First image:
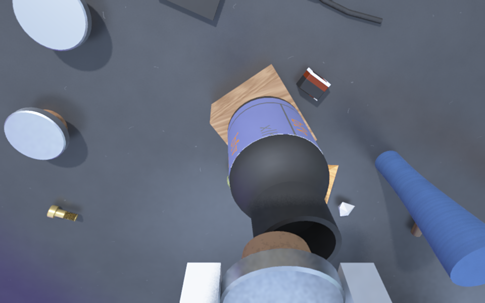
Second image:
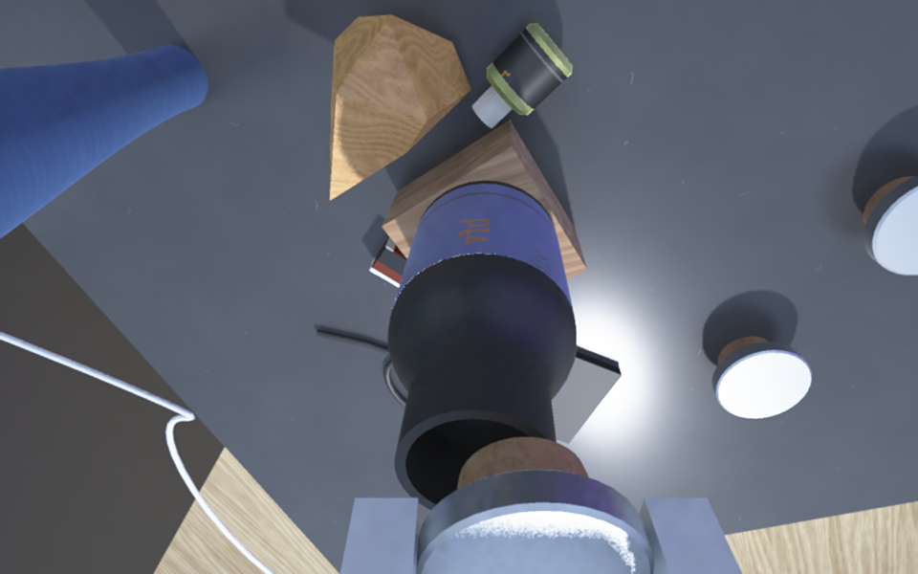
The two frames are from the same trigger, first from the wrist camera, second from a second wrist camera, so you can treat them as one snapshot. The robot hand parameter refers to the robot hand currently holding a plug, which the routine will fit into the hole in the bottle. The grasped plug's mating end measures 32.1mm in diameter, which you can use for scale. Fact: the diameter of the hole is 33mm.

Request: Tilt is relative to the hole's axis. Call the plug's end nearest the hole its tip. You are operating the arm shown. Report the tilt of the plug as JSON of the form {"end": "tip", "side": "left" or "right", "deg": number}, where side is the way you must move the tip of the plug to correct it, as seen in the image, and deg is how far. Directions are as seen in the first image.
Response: {"end": "tip", "side": "left", "deg": 3.5}
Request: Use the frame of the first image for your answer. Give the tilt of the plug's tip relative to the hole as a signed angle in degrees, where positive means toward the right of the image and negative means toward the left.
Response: +3.5°
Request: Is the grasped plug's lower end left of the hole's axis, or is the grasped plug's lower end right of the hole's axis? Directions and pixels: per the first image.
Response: left
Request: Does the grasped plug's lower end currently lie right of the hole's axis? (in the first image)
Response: no
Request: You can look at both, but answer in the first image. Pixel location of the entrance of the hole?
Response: (298, 248)
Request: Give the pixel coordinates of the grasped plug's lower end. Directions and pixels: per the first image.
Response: (275, 254)
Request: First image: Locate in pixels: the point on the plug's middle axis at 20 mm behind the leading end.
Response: (281, 300)
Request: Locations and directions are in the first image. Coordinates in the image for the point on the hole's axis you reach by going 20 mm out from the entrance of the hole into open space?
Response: (310, 291)
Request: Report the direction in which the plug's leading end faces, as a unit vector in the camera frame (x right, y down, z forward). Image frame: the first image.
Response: [0.00, -0.52, 0.85]
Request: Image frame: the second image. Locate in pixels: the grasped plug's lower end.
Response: (522, 481)
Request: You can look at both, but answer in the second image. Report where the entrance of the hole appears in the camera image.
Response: (476, 470)
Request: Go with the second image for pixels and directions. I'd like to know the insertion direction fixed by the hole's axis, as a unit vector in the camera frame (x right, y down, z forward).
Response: [0.06, -0.52, 0.85]
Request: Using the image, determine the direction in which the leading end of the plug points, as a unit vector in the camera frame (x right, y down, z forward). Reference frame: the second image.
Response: [0.00, -0.52, 0.85]
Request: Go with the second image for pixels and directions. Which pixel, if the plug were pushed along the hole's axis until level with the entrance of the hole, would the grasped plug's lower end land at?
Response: (521, 471)
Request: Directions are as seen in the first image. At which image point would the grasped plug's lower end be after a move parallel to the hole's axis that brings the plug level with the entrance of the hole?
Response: (274, 249)
